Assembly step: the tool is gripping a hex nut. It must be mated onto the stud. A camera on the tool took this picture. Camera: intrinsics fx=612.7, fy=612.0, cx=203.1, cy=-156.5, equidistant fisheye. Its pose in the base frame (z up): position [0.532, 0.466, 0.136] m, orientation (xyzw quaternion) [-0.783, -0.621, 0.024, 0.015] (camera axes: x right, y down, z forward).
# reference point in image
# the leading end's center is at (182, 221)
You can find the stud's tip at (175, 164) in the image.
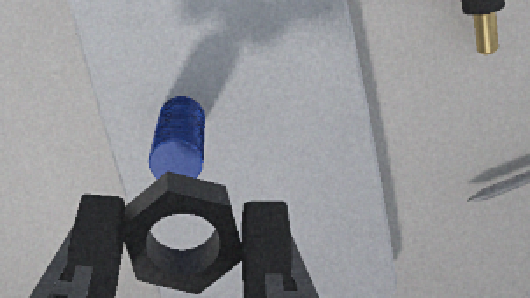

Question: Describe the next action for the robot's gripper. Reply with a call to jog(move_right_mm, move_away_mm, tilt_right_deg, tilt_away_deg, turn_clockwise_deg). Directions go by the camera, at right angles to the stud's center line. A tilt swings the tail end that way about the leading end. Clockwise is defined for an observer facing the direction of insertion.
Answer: jog(-2.2, -1.9, -3, 7, 0)

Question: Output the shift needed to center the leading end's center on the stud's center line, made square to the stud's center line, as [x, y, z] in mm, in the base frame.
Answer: [-2.6, -1.5, 0.0]

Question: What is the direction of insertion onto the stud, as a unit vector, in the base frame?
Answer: [0.00, 0.00, -1.00]

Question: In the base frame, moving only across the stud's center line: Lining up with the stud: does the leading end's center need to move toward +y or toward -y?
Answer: -y

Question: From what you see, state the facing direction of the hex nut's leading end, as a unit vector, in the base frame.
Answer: [0.10, -0.09, -0.99]

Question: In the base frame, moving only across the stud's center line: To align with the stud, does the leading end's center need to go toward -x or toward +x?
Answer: -x

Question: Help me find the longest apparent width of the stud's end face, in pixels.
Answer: 54

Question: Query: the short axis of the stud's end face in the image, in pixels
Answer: 45

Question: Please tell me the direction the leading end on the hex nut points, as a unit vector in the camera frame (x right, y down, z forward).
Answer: [-0.05, 0.17, 0.98]

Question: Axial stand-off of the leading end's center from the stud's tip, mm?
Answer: 16 mm

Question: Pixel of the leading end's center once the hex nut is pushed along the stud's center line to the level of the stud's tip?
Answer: (186, 174)
